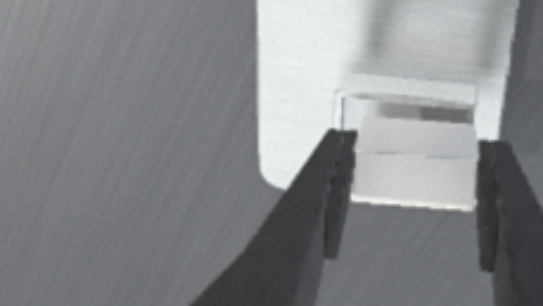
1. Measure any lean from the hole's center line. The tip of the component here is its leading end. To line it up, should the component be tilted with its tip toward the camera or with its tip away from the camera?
Tilt it 7° with its tip toward the camera.

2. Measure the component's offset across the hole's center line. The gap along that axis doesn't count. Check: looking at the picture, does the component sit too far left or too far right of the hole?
Too far right
